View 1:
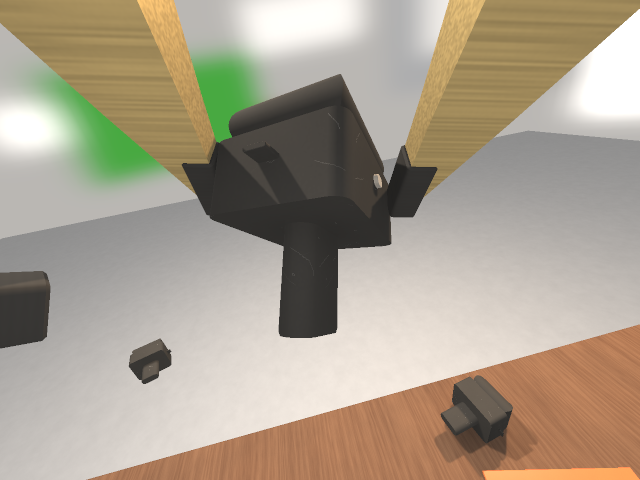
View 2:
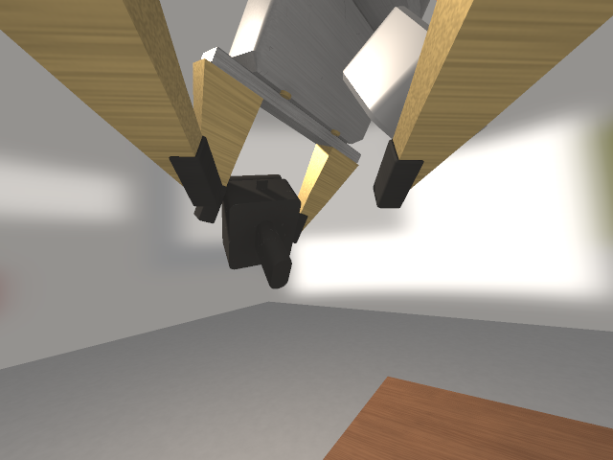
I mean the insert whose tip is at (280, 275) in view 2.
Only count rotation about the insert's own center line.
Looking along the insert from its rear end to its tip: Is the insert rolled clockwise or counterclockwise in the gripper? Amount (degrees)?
clockwise, 27 degrees
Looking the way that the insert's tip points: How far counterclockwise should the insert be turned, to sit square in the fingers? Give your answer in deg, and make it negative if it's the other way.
+27
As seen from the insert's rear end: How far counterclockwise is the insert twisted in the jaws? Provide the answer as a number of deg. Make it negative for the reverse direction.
-27
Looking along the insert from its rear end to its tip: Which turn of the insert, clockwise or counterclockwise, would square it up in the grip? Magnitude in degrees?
counterclockwise, 27 degrees
